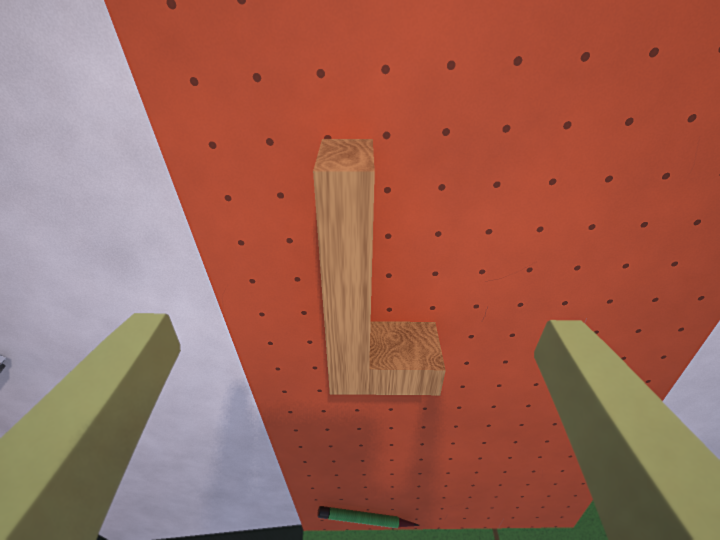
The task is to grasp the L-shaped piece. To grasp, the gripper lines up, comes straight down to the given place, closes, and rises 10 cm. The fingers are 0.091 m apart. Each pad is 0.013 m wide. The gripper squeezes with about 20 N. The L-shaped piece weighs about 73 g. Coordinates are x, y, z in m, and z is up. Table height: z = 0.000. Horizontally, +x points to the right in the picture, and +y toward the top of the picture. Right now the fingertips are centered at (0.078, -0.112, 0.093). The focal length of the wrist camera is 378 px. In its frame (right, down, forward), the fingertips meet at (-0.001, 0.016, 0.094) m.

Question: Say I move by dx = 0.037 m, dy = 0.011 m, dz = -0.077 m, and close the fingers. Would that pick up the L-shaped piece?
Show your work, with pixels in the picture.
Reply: Open fingertips: (339, 169) and (570, 173)
Their height above the table: 0.016 m
Way in: a finger hits the L-shaped piece at (321, 202).
Answer: No

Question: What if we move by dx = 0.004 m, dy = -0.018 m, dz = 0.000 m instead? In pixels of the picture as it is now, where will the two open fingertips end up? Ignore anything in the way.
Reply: (208, 377) and (536, 382)

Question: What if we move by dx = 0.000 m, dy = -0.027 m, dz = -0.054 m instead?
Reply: (248, 281) and (472, 285)

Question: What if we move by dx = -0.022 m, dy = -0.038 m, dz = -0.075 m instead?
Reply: (215, 272) and (410, 275)

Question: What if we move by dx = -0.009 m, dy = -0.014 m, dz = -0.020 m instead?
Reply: (182, 316) and (473, 321)

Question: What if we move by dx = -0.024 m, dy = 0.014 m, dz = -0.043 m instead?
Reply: (142, 201) and (428, 206)
